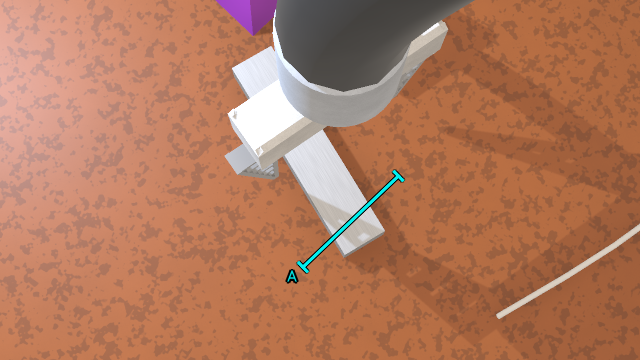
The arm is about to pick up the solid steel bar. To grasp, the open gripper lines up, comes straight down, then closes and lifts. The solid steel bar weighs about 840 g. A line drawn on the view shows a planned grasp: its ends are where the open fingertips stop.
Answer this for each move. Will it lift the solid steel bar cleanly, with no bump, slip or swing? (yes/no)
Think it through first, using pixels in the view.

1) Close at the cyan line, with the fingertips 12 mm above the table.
Open fingertips: (302, 267) and (398, 175)
Way in: clear.
The fingers overlap it by 9 mm from their tips.
Width at the pads: 34 mm
Once gripped, the pads press on it about 10° from head-on.
Weight: about 840 g
Center of mass: (307, 151), 60 mm horizontally from the middle of where it's gripped
That's more twist than the pads can resist.
Answer: no
